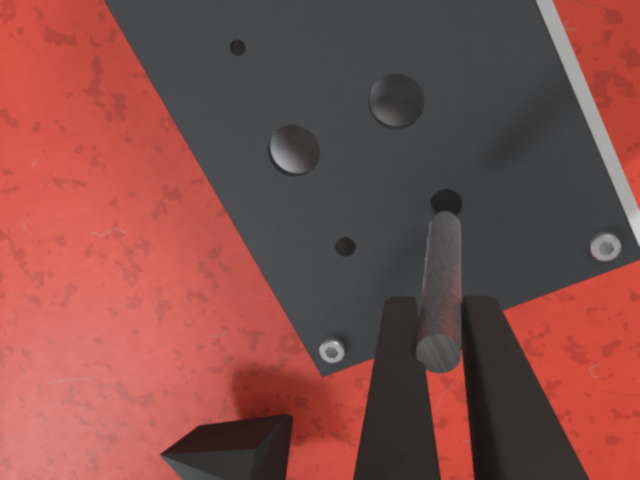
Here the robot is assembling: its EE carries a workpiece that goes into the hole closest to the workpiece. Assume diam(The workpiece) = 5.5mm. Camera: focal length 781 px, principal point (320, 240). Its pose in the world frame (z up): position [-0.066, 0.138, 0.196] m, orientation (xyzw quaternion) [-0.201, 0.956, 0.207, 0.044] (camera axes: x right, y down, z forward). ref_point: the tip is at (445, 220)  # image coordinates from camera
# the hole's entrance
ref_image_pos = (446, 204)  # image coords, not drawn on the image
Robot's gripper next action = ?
It's lined up and straight, so guide it straight in.
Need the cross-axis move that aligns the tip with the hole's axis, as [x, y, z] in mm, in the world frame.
[0.0, 0.0, 0.0]
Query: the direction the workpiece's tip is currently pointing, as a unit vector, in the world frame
[0.00, 0.00, -1.00]
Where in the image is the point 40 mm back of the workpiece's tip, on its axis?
(439, 329)
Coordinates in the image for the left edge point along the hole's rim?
(430, 203)
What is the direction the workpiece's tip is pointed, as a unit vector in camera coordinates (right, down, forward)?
[0.16, -0.38, 0.91]
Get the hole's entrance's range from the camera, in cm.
14.8 cm
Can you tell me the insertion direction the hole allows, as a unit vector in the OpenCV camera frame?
[0.17, -0.38, 0.91]
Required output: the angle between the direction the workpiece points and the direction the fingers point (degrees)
35 deg
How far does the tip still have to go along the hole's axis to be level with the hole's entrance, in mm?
8.8 mm
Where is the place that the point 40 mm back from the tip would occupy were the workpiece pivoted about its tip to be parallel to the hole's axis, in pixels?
(438, 330)
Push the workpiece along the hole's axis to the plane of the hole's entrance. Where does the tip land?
(446, 204)
